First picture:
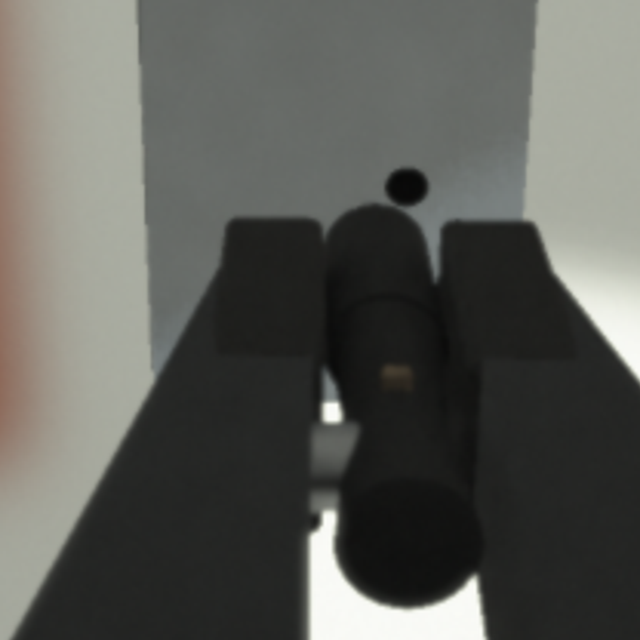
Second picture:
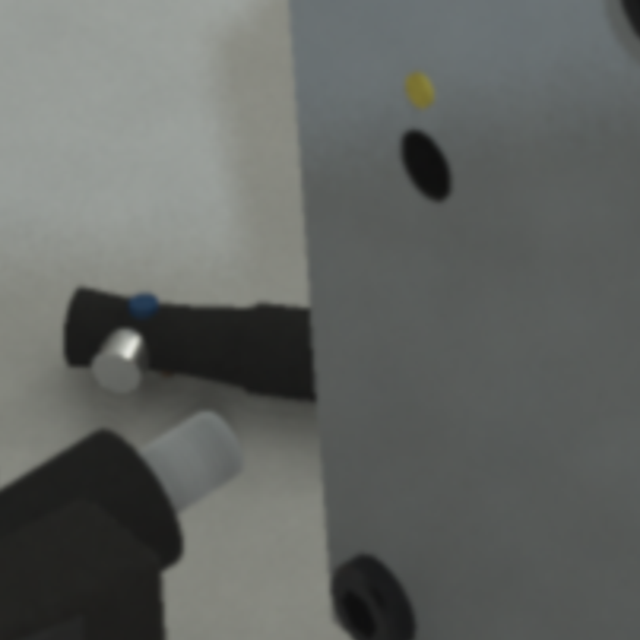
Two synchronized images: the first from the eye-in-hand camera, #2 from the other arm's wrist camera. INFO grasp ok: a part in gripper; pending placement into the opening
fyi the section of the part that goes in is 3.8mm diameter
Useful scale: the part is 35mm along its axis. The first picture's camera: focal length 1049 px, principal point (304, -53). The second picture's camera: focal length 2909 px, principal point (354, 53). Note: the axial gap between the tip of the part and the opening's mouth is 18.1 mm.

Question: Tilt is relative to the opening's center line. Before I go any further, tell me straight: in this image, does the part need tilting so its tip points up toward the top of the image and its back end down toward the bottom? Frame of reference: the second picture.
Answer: No
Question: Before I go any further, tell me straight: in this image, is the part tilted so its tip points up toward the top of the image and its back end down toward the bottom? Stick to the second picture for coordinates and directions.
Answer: Yes
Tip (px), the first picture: (371, 220)
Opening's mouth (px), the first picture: (406, 187)
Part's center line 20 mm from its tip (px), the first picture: (387, 364)
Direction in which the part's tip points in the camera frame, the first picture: [0.01, -0.18, 0.98]
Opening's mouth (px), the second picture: (425, 165)
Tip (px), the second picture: (222, 442)
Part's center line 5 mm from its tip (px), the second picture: (145, 490)
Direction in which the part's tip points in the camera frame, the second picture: [0.76, -0.43, 0.48]
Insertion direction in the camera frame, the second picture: [0.77, -0.36, 0.52]
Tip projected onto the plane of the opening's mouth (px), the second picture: (483, 299)
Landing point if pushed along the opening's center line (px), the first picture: (362, 124)
